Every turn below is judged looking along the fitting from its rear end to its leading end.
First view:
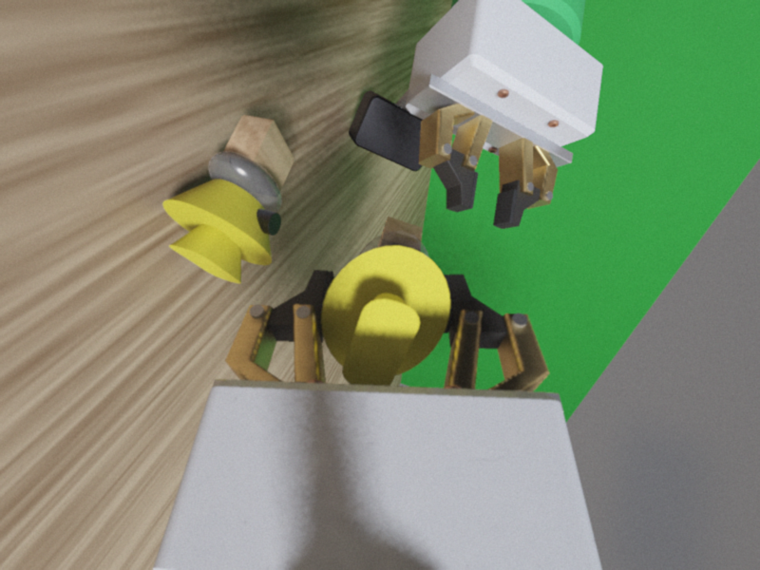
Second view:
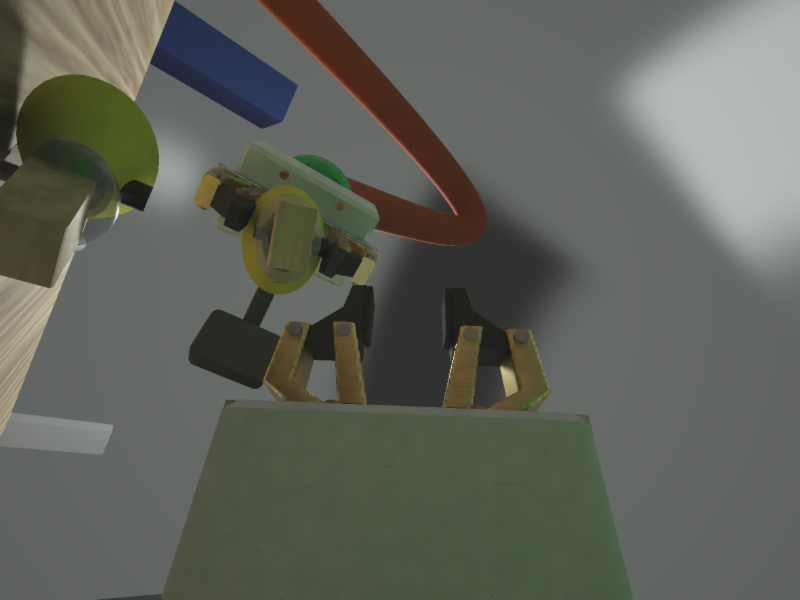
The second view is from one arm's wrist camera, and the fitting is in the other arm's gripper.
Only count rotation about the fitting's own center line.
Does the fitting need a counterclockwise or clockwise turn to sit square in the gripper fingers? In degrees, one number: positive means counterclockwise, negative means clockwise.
16
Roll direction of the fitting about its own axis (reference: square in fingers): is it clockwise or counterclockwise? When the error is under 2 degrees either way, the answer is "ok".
Clockwise
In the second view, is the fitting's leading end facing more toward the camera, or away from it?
Toward
